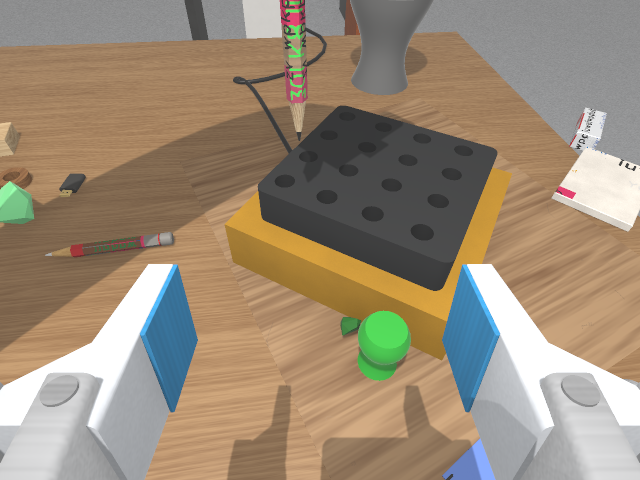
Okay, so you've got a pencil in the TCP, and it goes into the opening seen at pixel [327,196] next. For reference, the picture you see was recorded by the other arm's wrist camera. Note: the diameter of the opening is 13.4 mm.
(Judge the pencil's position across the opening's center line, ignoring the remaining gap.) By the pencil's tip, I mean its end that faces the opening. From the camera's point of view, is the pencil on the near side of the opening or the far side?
The near side.

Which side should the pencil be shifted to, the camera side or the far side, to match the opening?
The far side, 2 mm.

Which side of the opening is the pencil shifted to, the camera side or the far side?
The camera side, 2 mm.

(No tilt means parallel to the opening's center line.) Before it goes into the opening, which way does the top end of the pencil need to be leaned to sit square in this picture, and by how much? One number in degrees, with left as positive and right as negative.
-2°

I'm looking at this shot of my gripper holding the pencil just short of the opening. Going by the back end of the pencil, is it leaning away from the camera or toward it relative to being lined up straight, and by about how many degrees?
Away from the camera, 2°

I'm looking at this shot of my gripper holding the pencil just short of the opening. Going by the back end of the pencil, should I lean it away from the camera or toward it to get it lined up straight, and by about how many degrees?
Toward the camera, 2°

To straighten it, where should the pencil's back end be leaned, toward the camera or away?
It should be leaned toward the camera.

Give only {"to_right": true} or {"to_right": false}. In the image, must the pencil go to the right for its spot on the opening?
{"to_right": true}
